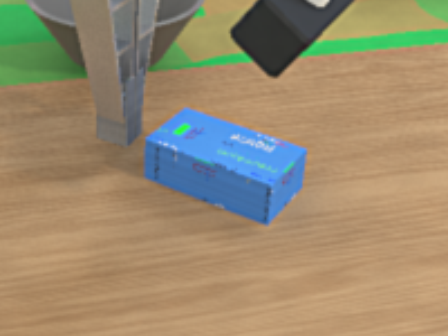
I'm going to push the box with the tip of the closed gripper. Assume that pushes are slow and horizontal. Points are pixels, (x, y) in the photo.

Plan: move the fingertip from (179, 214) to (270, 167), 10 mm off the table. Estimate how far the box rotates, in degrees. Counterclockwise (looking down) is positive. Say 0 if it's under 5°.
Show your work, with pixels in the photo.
In the photo, it goes mostly right.
The center of mass is at (224, 163).
The push's line passes below the center of mass.
Pushing right, below the center of mass, turns it counterclockwise.
Answer: 48
